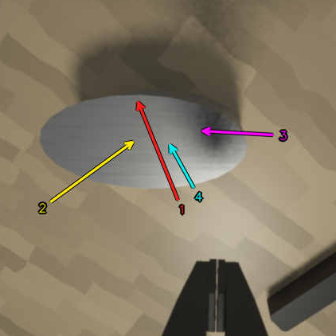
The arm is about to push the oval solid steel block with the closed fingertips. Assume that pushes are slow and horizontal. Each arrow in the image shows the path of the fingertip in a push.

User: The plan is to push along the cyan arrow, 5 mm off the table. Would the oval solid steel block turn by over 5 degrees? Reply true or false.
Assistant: false
